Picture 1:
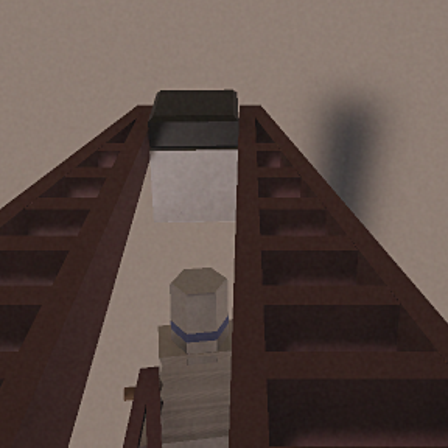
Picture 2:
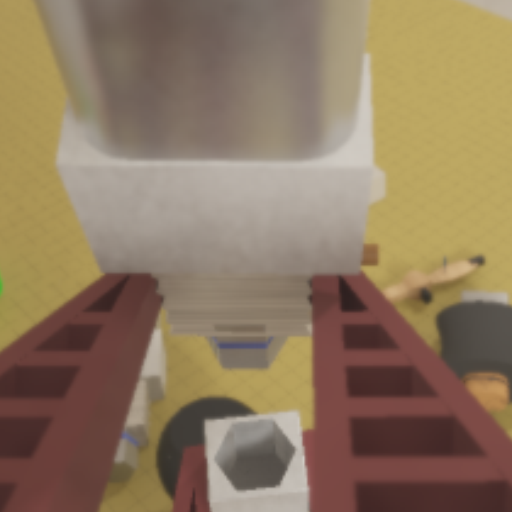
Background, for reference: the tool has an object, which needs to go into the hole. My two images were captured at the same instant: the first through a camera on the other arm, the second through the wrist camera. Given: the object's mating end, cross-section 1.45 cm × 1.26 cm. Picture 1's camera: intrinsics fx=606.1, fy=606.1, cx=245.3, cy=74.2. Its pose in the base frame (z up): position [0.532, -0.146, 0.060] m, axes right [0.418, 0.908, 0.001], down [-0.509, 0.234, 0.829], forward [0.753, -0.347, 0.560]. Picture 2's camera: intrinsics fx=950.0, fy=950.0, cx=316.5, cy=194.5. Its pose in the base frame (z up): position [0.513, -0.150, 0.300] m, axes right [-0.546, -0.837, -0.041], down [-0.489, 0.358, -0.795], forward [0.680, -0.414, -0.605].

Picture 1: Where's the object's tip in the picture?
(198, 280)

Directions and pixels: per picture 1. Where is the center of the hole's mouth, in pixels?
(198, 203)

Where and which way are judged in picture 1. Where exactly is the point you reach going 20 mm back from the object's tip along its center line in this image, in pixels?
(200, 352)

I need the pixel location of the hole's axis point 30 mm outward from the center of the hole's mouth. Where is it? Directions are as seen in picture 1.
(201, 313)

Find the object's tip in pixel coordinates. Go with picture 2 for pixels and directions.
(247, 334)

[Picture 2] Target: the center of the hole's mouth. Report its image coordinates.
(255, 454)

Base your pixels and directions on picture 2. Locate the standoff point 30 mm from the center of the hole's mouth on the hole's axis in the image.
(244, 376)

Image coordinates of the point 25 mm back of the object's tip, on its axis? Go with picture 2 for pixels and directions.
(239, 269)

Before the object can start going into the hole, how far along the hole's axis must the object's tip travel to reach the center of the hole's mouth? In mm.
27.5 mm

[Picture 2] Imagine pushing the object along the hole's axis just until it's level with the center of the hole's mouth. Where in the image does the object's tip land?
(256, 409)

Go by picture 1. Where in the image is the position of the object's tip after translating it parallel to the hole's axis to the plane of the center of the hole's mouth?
(195, 182)

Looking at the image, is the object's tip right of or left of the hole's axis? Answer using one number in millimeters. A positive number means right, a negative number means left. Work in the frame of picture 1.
-0.4

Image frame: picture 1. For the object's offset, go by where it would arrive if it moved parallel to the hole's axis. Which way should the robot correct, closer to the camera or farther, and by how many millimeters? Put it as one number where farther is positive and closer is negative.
-8.9 mm

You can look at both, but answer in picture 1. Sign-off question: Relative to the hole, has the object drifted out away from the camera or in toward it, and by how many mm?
Out away from the camera, 8.9 mm

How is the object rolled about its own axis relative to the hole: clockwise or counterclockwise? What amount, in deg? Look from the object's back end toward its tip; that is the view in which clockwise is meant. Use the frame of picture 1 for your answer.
7° clockwise

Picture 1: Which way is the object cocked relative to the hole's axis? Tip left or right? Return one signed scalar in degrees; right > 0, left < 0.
+1

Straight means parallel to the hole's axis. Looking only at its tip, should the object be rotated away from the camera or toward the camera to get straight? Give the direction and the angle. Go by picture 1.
Toward the camera, 9°

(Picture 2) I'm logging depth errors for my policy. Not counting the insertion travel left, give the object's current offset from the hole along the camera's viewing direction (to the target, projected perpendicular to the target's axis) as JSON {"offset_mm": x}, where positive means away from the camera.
{"offset_mm": 8.8}

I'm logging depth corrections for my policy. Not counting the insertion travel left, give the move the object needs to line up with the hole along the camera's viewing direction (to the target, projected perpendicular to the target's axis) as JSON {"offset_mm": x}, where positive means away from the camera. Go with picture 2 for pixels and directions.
{"offset_mm": -8.8}

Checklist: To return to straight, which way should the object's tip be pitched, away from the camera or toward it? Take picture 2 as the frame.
The tip should be pitched 9° toward the camera.
